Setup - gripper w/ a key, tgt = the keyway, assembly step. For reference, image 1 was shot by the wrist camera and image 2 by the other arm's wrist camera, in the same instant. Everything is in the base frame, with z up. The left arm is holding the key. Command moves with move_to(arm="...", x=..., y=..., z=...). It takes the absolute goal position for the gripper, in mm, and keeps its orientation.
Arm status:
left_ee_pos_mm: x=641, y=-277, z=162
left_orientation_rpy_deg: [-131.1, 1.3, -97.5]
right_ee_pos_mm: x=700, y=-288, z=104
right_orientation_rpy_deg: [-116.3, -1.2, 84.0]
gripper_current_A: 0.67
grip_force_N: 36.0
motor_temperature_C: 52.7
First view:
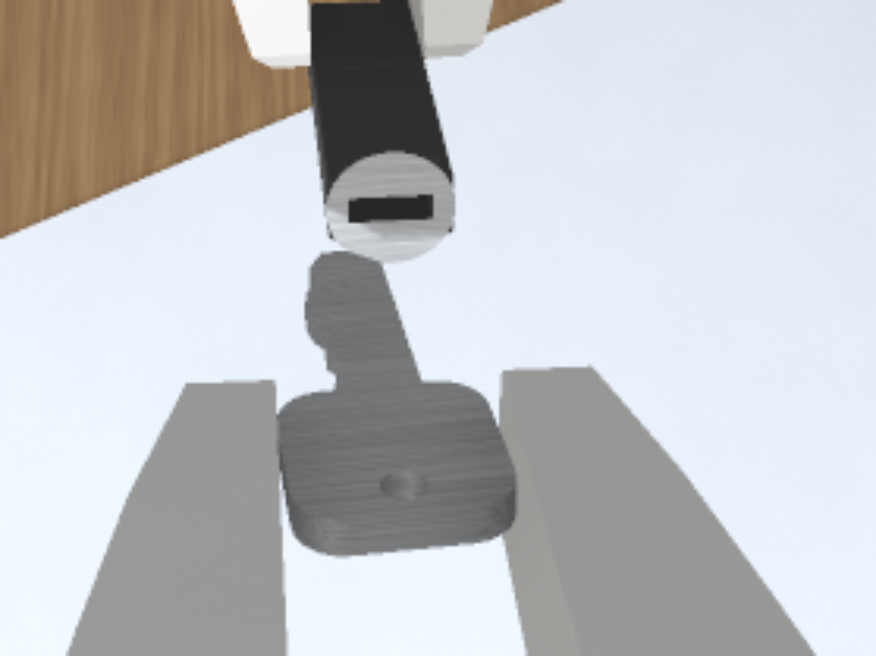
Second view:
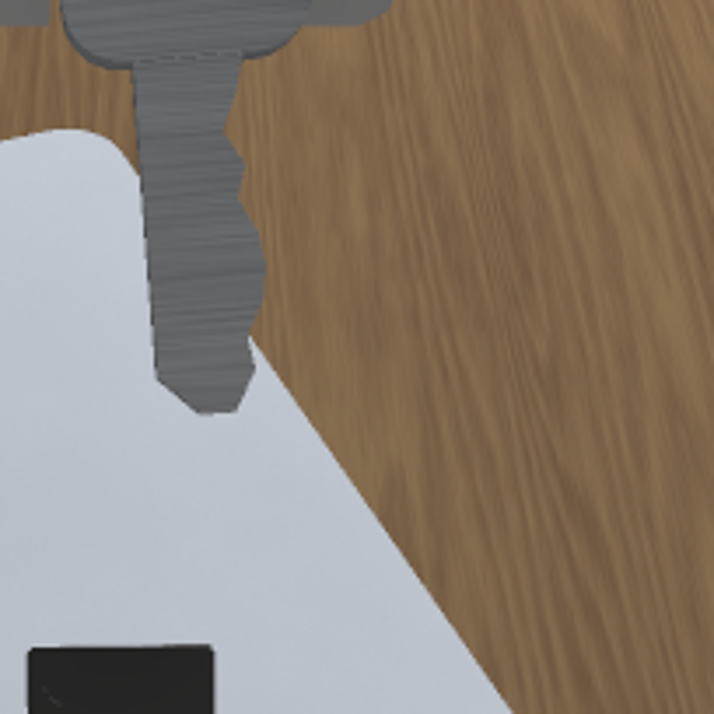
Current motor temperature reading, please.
52.7 C
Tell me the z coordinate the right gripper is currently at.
104 mm
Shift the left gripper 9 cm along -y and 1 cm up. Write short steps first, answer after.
Now at x=641, y=-277, z=162
Move by x=0, y=-90, z=10
x: 641 + 0 = 641
y: -277 - 90 = -367
z: 162 + 10 = 172
Answer: move_to(arm="left", x=641, y=-367, z=172)
